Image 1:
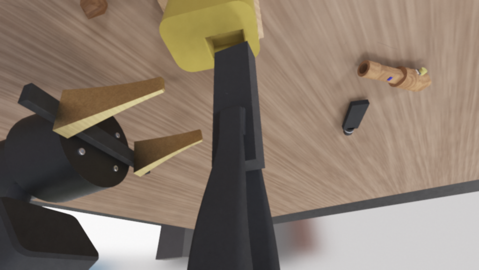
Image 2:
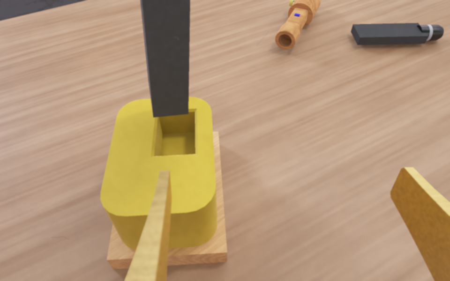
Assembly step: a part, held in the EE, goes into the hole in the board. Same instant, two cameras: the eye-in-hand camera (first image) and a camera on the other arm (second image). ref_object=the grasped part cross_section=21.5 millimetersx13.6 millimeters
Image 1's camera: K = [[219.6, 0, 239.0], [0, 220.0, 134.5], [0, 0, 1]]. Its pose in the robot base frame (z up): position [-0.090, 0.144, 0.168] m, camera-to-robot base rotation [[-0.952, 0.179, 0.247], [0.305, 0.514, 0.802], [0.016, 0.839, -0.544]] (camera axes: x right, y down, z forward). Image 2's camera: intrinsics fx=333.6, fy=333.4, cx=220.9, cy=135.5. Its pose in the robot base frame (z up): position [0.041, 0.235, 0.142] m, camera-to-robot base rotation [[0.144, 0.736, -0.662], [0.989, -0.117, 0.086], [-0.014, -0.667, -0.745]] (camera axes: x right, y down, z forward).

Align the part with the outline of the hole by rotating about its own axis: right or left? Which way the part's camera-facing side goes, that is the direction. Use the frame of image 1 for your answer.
Right
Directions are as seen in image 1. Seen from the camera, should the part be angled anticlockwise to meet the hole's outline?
No
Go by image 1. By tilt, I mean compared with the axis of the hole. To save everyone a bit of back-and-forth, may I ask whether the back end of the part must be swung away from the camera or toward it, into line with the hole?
Toward
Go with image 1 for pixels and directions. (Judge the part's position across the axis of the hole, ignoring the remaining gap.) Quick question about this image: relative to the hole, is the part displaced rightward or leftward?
It's displaced rightward.
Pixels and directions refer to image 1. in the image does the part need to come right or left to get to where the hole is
left
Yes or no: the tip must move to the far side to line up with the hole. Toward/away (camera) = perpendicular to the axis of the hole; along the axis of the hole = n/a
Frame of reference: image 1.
Yes
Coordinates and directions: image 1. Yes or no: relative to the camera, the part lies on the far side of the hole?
No
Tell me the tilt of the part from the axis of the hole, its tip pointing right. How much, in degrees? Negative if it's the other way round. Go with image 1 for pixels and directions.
-1
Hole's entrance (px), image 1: (226, 45)
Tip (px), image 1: (235, 55)
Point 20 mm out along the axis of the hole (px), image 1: (226, 65)
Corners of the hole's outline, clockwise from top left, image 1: (204, 38), (241, 30), (247, 52), (213, 59)
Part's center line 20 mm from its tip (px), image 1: (235, 79)
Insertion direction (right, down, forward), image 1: [-0.02, -0.84, 0.54]
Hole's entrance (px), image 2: (175, 131)
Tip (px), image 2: (167, 97)
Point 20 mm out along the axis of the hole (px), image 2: (169, 95)
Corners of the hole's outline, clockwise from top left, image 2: (157, 111), (194, 110), (195, 152), (153, 154)
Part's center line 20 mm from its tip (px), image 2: (165, 55)
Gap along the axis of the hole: 13.7 mm
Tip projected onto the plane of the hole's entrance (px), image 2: (171, 121)
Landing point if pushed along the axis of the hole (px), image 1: (234, 41)
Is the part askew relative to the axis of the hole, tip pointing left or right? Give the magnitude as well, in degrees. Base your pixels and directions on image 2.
6° left
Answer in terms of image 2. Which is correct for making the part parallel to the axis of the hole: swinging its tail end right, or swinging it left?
Left
